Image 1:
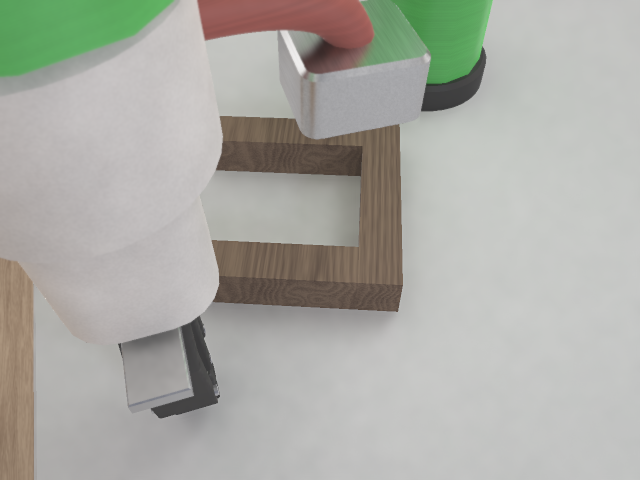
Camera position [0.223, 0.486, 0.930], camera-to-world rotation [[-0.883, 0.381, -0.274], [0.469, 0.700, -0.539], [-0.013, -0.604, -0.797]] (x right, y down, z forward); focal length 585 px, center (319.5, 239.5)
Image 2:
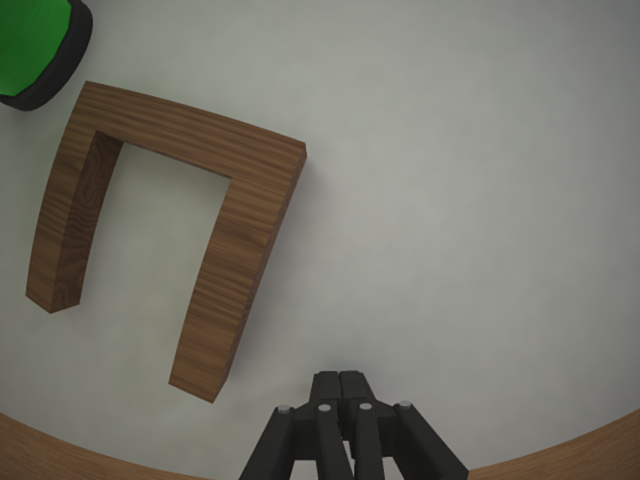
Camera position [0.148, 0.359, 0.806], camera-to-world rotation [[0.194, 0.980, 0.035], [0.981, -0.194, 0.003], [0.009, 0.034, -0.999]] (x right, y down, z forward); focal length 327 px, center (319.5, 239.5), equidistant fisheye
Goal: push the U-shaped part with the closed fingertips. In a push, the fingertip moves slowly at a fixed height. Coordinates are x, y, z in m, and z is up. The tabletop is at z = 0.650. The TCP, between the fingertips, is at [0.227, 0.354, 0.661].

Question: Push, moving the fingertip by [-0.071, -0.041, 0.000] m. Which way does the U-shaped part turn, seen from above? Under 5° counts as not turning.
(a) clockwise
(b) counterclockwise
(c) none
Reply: c
